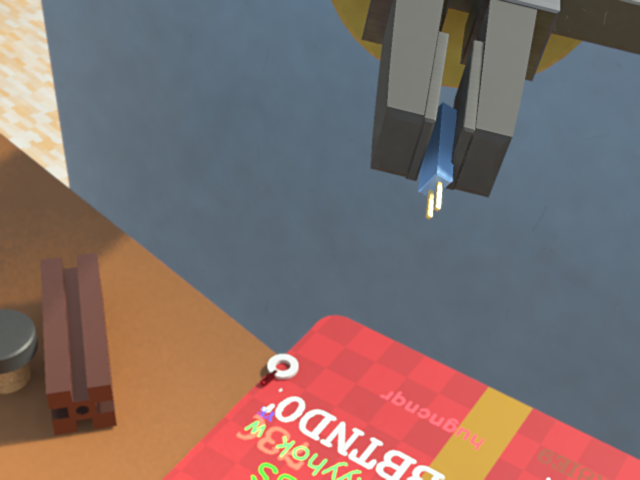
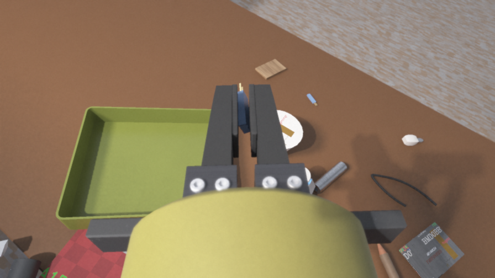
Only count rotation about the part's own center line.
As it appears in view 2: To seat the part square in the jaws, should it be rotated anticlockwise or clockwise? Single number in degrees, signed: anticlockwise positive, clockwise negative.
-22

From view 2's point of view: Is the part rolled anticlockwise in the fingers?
yes

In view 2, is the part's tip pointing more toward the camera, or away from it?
away
